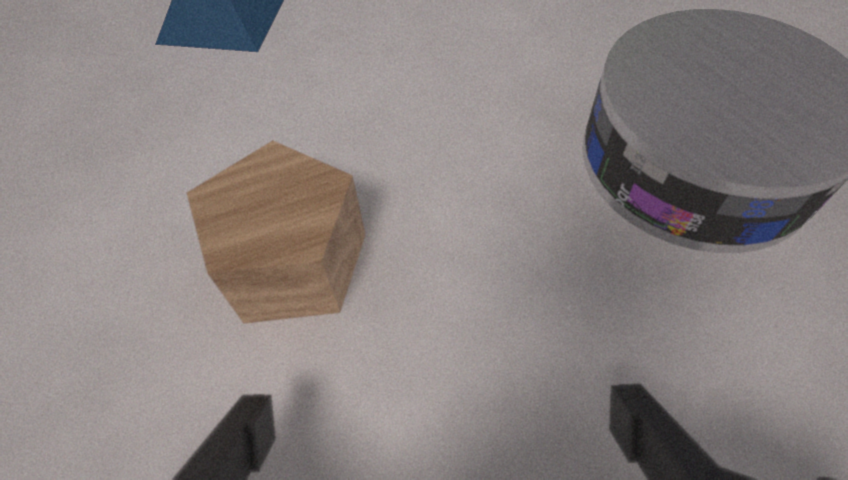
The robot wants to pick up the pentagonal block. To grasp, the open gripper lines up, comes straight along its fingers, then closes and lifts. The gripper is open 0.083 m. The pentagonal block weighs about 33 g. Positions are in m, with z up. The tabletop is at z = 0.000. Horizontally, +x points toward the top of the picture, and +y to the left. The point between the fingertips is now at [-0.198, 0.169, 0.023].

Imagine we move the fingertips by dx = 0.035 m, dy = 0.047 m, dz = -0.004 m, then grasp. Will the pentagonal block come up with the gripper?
No
